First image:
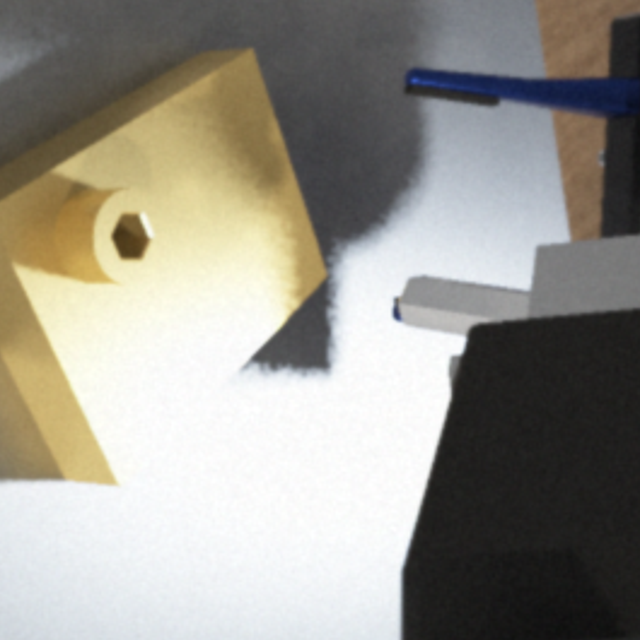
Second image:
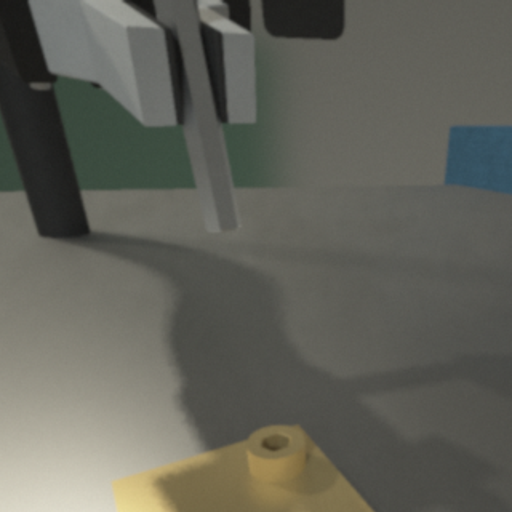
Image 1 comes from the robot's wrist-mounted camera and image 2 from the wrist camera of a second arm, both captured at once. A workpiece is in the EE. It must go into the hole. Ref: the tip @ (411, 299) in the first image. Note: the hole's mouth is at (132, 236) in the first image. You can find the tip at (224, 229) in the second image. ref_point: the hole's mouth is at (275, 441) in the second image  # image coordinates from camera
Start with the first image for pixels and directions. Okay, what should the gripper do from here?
Swing the workpiece's rear end 6° up in the image and 3° away from the camera, pivoting on its tip. Twist it 3° clockwise, as seen from its rear end. Move the workpiece 9.5 mm up in the image and 5.8 mm away from the camera. Then slide it straight in.
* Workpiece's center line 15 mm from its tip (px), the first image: (498, 314)
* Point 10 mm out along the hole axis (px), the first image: (177, 236)
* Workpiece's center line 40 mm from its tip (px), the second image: (182, 29)
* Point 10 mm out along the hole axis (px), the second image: (273, 413)
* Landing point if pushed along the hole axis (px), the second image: (248, 429)
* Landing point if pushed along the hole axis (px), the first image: (103, 290)
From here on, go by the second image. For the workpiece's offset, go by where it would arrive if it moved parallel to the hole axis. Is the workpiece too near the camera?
No
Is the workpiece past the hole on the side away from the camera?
Yes
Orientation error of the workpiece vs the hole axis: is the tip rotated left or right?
Right
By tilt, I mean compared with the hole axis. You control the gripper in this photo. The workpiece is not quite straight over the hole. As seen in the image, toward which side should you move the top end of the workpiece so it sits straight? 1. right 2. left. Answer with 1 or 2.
1
